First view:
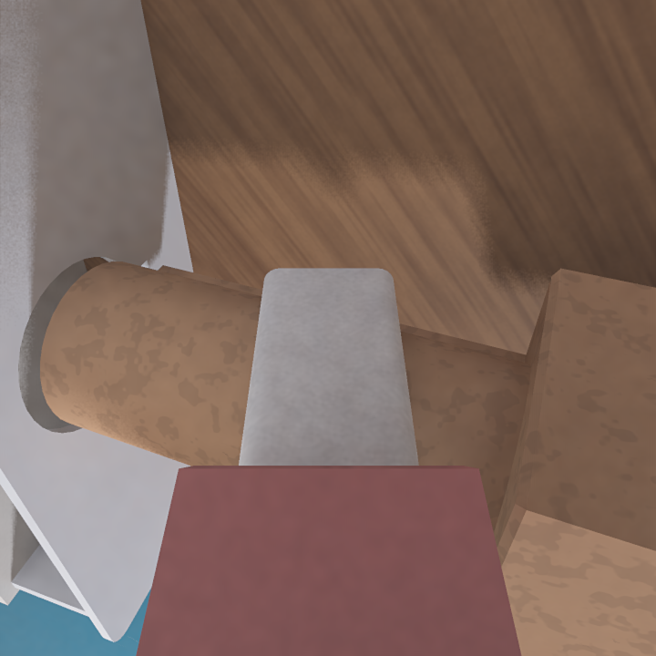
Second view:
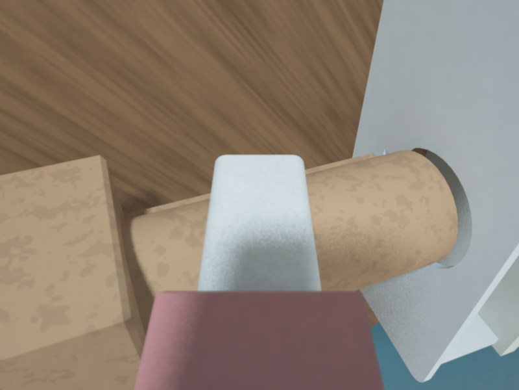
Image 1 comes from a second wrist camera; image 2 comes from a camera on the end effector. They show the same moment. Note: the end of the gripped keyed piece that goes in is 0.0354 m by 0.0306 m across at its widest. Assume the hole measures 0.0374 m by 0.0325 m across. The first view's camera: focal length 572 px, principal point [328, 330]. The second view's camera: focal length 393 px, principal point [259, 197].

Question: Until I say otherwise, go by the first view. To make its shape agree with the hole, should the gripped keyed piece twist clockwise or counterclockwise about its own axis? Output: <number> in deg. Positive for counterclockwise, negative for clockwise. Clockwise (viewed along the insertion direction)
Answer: -1
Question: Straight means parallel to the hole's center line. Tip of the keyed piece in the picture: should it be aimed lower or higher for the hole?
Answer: lower
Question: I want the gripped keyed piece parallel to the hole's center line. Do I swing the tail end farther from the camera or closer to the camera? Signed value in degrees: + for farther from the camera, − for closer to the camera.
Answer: 1
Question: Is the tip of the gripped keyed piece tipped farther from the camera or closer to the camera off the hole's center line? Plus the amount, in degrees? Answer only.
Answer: 1° farther
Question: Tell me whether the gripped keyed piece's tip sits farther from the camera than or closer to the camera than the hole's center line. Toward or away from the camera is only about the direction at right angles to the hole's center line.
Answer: farther
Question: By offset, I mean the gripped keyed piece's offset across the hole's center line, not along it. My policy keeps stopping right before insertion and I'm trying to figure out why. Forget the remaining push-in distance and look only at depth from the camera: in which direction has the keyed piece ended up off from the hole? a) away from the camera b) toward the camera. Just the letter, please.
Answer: a
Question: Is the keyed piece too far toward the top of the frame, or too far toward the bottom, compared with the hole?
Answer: Too far toward the top
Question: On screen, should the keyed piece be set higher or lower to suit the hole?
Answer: lower
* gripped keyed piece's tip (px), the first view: [105, 343]
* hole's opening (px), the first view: [89, 345]
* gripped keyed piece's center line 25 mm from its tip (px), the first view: [226, 379]
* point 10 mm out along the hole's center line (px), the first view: [136, 357]
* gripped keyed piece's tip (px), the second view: [412, 206]
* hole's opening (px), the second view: [423, 208]
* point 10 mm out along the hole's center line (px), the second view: [391, 217]
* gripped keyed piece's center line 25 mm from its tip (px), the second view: [329, 231]
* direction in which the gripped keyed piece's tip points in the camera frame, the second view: [0.93, -0.24, 0.27]
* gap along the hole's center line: 2.4 mm
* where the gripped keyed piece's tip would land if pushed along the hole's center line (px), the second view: [420, 204]
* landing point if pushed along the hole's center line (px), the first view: [94, 340]
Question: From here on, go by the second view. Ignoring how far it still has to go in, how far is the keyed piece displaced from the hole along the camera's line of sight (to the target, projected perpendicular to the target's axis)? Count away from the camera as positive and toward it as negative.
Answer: +0.8 mm
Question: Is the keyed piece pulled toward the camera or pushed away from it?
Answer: pushed
